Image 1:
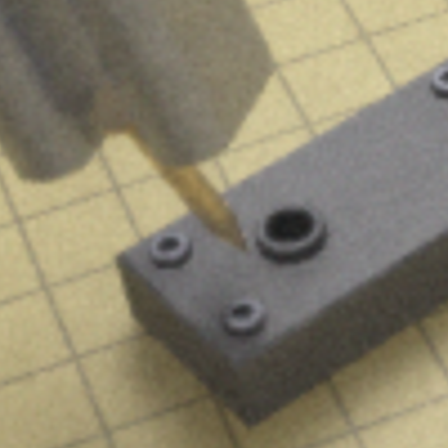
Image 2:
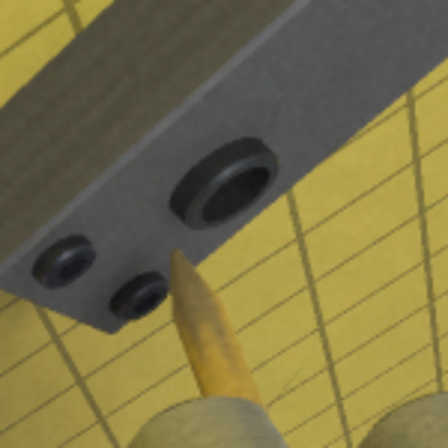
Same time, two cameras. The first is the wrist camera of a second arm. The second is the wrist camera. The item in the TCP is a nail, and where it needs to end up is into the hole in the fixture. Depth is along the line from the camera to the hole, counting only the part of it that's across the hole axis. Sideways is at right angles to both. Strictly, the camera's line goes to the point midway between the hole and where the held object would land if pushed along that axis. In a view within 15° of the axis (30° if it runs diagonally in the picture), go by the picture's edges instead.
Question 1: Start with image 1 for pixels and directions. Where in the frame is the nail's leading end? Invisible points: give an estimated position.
[246, 251]
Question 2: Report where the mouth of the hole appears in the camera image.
[289, 225]
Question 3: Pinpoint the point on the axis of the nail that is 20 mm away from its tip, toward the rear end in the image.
[165, 155]
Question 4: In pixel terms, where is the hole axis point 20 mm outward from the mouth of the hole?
[265, 113]
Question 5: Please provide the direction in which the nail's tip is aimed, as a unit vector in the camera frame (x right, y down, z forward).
[0.35, 0.57, 0.74]
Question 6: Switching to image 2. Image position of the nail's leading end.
[174, 250]
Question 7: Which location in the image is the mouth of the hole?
[235, 194]
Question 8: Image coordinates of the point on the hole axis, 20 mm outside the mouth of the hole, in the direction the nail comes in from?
[400, 354]
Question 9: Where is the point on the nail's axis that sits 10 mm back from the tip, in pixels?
[209, 341]
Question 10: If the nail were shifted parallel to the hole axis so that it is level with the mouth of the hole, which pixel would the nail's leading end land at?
[172, 248]
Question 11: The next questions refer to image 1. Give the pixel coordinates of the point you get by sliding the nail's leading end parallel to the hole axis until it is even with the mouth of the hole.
[246, 252]
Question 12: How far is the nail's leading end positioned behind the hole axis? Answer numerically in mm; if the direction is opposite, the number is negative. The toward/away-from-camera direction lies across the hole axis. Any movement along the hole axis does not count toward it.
-3.3
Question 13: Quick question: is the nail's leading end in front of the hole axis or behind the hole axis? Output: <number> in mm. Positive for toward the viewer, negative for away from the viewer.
3.3
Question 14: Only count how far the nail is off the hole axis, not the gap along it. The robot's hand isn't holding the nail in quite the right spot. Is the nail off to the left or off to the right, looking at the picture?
It's off to the left.
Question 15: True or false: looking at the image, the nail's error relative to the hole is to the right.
False
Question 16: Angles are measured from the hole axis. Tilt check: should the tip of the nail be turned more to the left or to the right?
left
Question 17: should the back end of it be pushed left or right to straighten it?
right
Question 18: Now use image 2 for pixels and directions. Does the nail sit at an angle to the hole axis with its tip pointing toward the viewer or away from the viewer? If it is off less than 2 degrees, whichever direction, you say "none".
away
